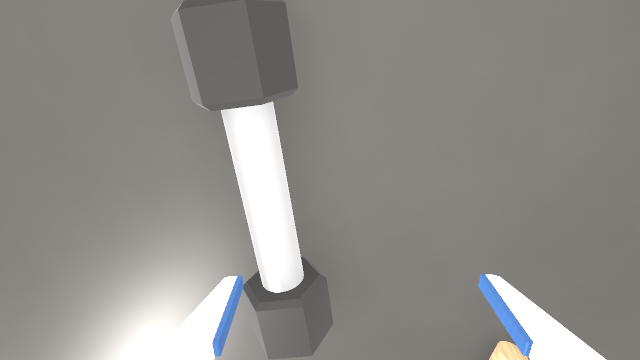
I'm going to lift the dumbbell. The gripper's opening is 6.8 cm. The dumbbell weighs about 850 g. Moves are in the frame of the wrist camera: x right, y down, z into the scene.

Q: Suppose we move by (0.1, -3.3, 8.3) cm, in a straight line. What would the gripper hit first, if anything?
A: The dumbbell
